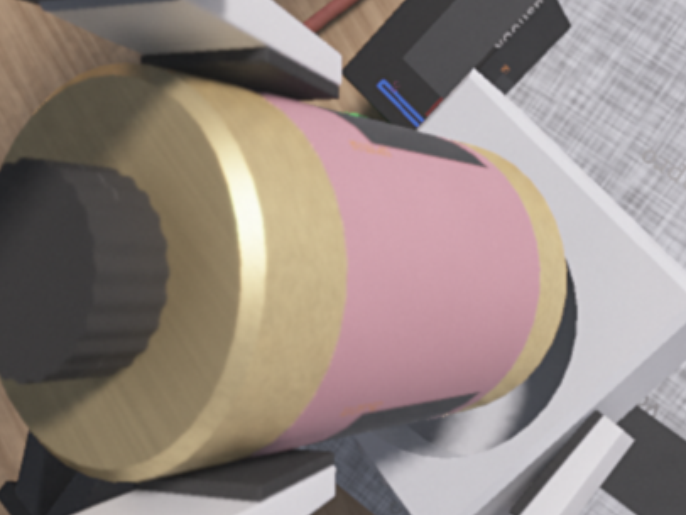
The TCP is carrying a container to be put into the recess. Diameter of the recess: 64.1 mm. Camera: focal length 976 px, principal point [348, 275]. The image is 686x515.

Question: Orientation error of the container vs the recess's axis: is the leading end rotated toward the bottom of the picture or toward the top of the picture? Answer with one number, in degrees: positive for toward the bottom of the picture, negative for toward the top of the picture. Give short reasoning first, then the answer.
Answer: Leading end at [444, 277]
50 mm back along its center line: [301, 275]
If it were straight, that would be at [328, 235]
The difference has a component of 45.3 px toward the bottom of the picture
At about 5.68 px/mm, that's 45.3 / 5.68 = 8.0 mm
Its back end leans asin(8.0 / 50) = 9° that way, so its leading end points toward the top of the picture
Answer: -9
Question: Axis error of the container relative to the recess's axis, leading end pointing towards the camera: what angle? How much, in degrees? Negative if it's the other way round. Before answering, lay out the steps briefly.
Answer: If it were straight, the container would be seen about 25° from end-on
It's seen about 30° from end-on
Its back end leans 30 - 25 = 5° further from the camera, so its leading end points nearer to the camera
Answer: 5
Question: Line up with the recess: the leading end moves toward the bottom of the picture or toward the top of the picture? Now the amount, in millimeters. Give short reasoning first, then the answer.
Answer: Leading end at [444, 277], recess at [442, 318]
Gap along the axis ≈ 13.5 mm
Pushed straight in, it lands at [467, 285]
Its miss has a component of 39.0 px toward the top of the picture
Scale that way ≈ 4.31 px/mm
Offset = 39.0 / 4.31 = 9.0 mm
Answer: down, 9.0 mm
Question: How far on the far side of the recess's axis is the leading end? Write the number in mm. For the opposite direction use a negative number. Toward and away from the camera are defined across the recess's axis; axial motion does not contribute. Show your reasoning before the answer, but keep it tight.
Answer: Leading end at [444, 277], recess at [442, 318]
Gap along the axis ≈ 13.5 mm
Pushed straight in, it lands at [467, 285]
Its miss has a component of 14.8 px nearer to the camera
Scale that way ≈ 3.96 px/mm
Offset = 14.8 / 3.96 = 3.7 mm
Answer: -3.7
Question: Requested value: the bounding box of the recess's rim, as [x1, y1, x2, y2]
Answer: [324, 184, 577, 458]
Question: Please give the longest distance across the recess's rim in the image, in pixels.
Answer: 275 px
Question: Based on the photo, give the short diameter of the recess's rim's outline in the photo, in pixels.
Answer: 251 px
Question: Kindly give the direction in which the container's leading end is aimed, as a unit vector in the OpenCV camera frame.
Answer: [0.58, 0.01, 0.81]
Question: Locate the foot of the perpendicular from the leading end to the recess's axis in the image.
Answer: [417, 311]
